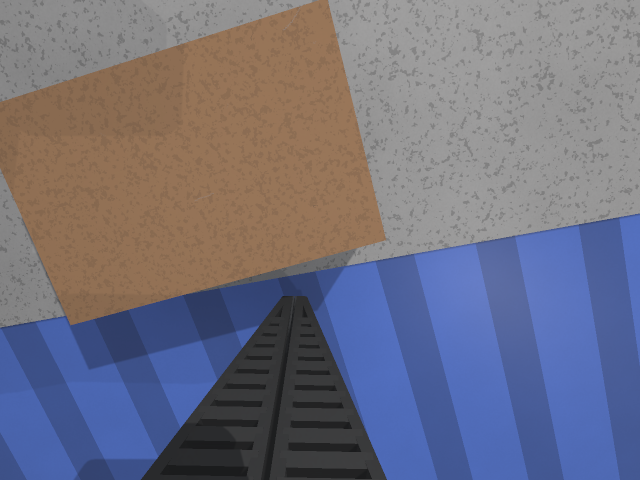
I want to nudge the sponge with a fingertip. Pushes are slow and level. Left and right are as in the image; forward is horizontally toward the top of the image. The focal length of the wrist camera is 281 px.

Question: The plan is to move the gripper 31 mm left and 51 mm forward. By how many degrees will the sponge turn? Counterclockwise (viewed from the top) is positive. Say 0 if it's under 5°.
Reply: 0

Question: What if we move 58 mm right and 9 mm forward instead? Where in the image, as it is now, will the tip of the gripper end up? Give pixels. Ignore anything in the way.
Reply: (443, 291)

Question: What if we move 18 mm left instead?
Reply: (249, 311)

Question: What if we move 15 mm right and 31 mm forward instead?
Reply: (335, 234)

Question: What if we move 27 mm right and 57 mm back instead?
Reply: (360, 436)

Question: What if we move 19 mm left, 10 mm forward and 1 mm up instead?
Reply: (245, 288)

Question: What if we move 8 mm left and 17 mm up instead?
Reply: (268, 332)
